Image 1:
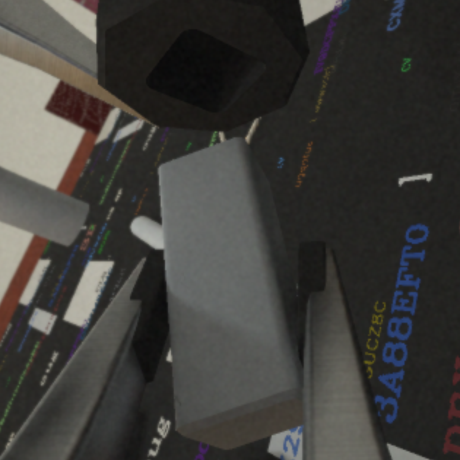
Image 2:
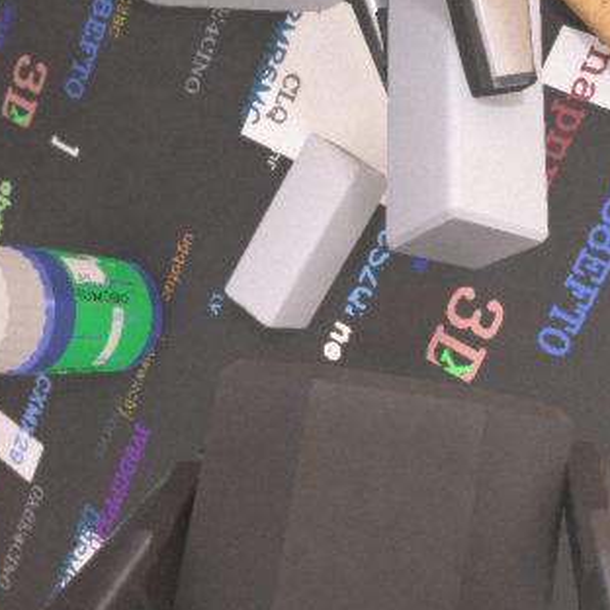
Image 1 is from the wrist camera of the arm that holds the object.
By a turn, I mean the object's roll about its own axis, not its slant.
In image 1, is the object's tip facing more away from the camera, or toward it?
Away
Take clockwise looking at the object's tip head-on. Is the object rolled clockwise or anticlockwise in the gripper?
Clockwise
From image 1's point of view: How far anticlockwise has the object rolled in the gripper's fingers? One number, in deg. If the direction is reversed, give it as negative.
11
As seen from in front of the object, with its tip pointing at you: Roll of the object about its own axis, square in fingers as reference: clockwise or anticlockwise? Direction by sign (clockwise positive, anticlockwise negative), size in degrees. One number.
11
